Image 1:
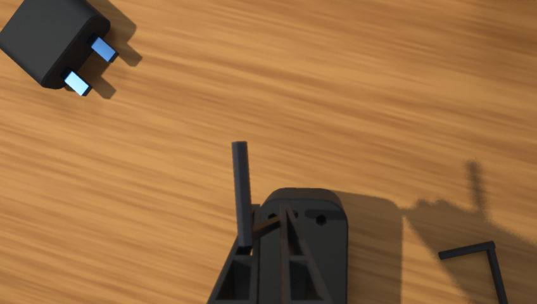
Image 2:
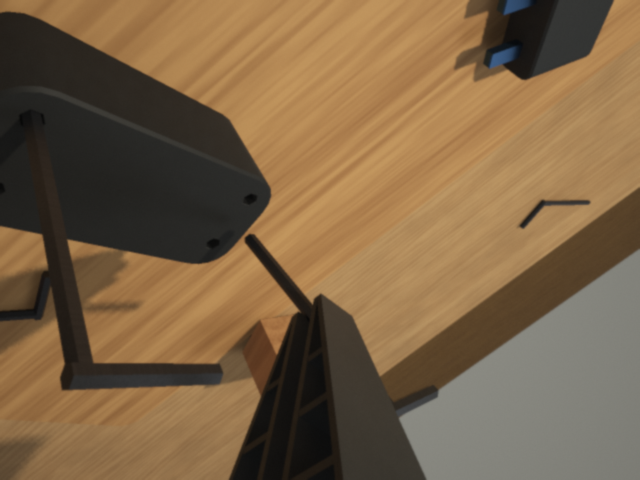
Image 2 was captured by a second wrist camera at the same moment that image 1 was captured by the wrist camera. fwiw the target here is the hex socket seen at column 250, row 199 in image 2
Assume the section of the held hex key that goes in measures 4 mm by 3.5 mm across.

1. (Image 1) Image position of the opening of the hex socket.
(273, 218)

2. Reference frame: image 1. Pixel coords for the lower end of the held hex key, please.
(294, 214)

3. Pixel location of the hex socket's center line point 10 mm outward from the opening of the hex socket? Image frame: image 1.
(270, 224)

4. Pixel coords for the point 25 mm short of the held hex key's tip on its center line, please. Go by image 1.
(281, 220)

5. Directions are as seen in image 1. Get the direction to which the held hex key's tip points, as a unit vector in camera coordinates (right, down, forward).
[0.24, 0.07, 0.97]

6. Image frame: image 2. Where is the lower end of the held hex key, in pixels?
(249, 237)

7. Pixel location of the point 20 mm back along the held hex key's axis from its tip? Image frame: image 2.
(283, 280)

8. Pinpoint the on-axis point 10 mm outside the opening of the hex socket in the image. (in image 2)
(262, 221)

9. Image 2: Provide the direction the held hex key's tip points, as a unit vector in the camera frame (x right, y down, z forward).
[-0.59, -0.63, 0.50]

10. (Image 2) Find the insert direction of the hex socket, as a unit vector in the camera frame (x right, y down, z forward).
[-0.44, -0.71, 0.55]

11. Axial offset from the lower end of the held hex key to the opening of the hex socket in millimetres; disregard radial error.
7 mm

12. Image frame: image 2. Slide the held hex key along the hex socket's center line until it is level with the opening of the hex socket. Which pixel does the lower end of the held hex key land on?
(241, 222)

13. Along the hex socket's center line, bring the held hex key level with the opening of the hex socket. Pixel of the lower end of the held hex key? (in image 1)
(294, 211)

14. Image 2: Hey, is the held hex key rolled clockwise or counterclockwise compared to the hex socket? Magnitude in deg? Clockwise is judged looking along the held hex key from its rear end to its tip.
6° counterclockwise

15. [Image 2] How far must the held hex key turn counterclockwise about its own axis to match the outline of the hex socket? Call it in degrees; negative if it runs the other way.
-6

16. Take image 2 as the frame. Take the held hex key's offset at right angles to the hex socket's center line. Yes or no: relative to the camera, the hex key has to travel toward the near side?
Yes
